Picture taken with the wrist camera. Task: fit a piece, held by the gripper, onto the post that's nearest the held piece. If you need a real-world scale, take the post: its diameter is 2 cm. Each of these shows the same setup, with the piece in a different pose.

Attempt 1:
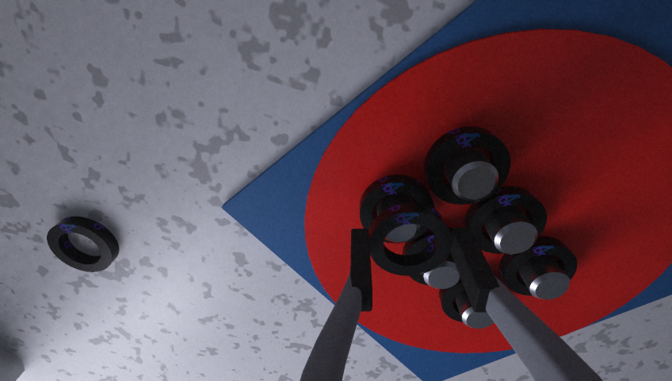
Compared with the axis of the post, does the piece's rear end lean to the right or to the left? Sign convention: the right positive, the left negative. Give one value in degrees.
0.0

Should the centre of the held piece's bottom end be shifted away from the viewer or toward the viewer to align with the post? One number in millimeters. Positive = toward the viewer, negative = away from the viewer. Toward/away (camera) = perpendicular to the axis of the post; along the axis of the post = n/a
4

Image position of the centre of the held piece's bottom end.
[407, 235]

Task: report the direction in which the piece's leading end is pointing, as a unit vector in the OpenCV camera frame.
[0.05, -0.51, 0.86]

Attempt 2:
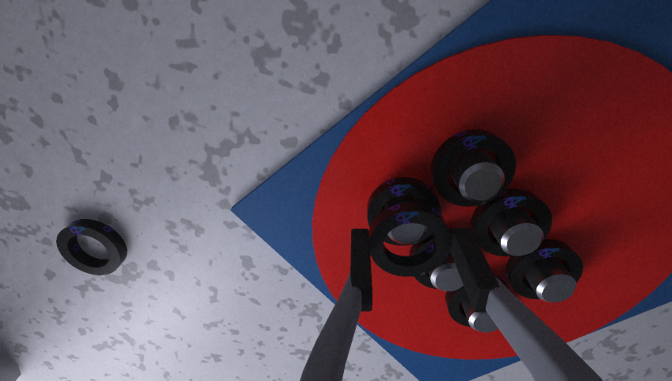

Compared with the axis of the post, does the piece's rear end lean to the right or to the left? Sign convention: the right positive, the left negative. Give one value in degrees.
0.3

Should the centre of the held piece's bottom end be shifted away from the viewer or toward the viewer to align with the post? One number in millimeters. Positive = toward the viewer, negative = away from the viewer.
2

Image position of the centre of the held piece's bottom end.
[407, 235]

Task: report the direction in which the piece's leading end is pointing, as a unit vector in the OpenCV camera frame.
[0.05, -0.47, 0.88]

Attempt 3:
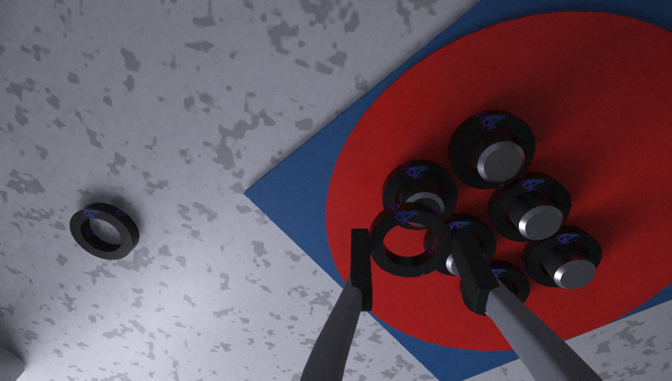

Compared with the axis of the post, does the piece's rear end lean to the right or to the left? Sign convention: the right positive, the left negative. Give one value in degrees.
-1.3

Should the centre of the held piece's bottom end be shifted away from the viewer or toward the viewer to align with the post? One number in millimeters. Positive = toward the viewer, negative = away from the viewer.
8

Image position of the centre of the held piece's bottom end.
[408, 235]

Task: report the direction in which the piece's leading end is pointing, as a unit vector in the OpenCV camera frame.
[0.09, -0.45, 0.89]

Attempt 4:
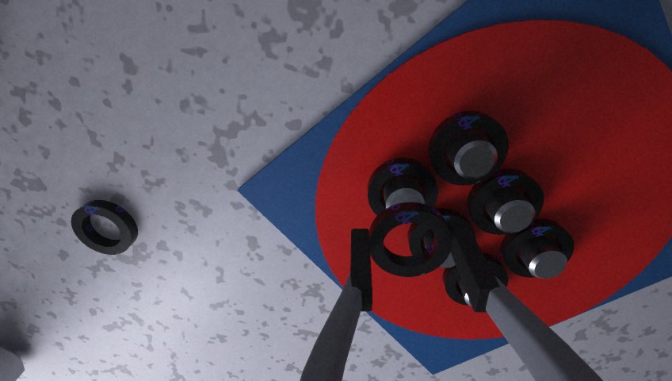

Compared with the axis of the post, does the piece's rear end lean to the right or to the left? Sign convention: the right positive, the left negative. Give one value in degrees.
-0.4

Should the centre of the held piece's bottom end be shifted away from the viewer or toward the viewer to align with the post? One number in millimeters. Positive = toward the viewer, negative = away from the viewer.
7

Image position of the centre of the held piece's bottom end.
[407, 235]

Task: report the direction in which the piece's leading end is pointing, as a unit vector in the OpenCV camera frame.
[0.07, -0.47, 0.88]

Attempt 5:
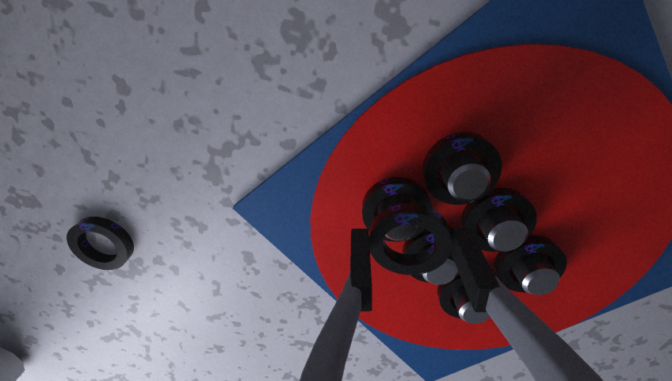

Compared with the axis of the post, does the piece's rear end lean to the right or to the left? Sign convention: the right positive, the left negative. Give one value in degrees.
-6.9

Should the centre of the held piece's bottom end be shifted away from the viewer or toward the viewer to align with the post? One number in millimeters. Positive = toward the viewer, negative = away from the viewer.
-2

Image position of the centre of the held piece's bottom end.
[408, 235]

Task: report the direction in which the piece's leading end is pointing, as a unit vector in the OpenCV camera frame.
[0.16, -0.54, 0.83]

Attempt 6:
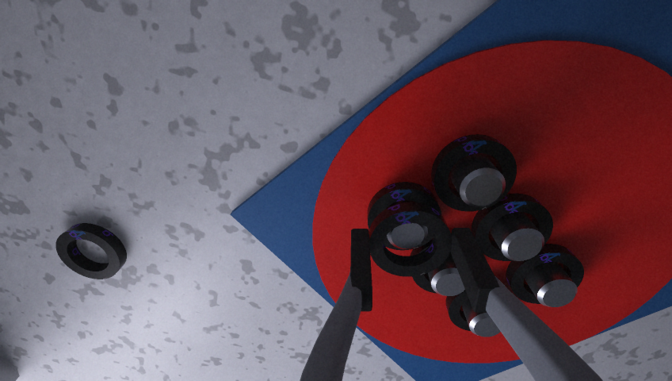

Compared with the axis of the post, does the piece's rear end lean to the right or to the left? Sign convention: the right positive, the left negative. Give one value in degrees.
0.0

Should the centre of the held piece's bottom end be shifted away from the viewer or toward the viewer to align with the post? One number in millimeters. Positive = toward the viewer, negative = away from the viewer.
0

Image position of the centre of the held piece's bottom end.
[407, 235]

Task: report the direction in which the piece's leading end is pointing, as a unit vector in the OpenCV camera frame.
[0.05, -0.47, 0.88]

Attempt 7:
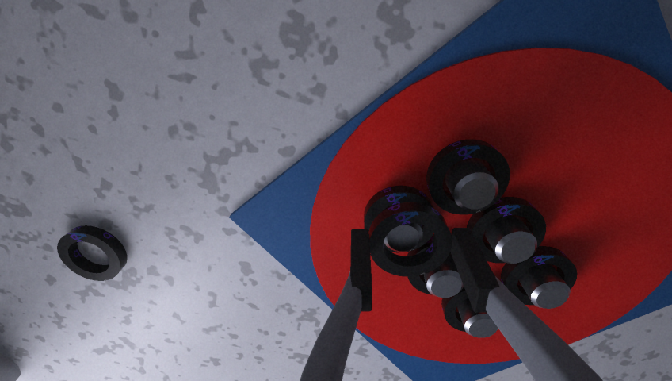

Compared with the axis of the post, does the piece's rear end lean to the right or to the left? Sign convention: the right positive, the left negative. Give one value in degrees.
0.0

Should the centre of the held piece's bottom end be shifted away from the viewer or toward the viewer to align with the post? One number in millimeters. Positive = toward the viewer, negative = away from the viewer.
-2

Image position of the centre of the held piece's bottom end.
[407, 235]

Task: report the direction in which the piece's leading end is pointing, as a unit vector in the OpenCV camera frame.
[0.05, -0.47, 0.88]

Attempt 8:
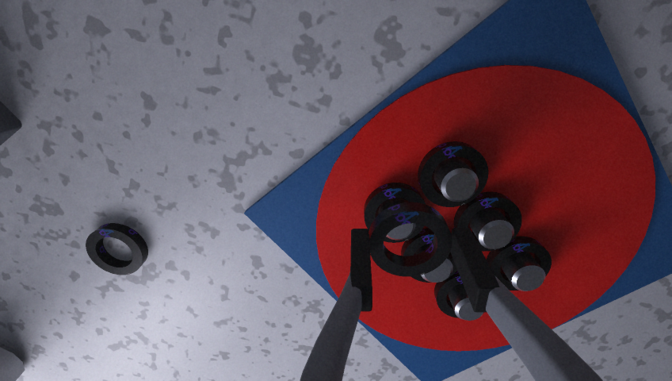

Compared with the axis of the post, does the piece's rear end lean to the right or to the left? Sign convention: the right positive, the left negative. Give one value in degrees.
-2.0

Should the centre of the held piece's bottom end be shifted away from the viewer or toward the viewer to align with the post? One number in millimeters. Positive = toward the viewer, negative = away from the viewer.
-11

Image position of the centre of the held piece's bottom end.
[407, 235]

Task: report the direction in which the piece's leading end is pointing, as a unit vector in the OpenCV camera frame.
[0.05, -0.47, 0.88]
